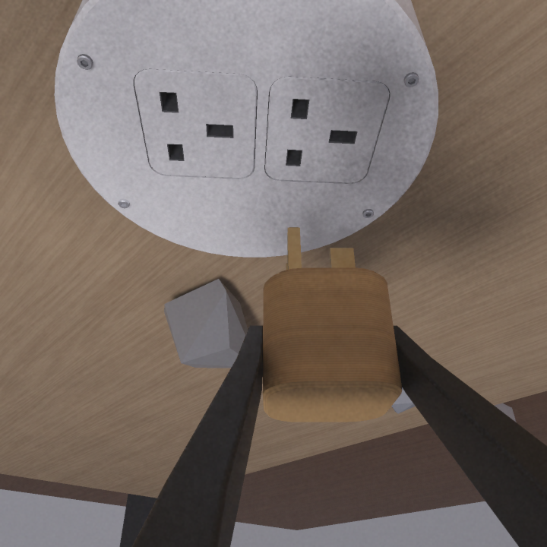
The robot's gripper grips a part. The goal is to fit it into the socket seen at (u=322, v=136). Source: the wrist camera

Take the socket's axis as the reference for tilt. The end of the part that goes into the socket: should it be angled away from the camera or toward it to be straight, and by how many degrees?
Away from the camera, 5°
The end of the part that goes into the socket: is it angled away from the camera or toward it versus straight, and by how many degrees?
Toward the camera, 5°
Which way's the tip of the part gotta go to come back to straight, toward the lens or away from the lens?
Away
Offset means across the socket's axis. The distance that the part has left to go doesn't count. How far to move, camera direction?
16.8 mm toward the camera.
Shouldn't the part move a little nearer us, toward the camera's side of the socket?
Yes
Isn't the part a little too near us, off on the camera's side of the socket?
No
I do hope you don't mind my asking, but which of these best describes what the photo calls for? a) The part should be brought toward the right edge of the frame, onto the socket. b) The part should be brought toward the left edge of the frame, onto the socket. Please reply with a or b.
a
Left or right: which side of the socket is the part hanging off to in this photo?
left
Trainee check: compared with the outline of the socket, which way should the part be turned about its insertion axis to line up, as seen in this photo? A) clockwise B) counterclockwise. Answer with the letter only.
A
